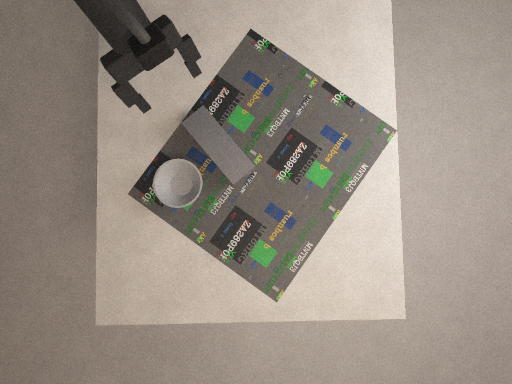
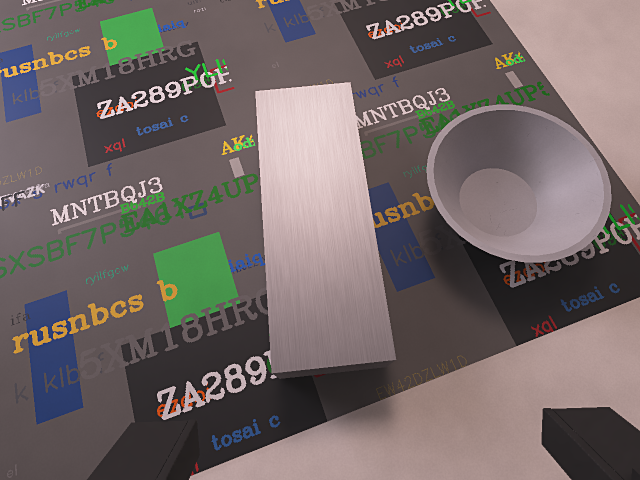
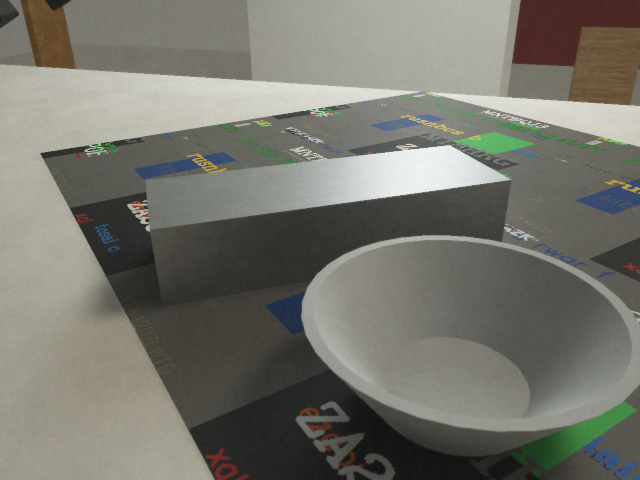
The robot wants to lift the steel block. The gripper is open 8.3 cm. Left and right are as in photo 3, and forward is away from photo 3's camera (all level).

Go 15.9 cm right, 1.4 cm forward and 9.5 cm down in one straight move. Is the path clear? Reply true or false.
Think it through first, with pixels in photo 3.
Path of the gripper's tip: [40, 12] to [491, 250]
Height above the table: 10.3 cm to 0.8 cm
After 13.5 cm, a finger hits the steel block at [350, 167].
Answer: false
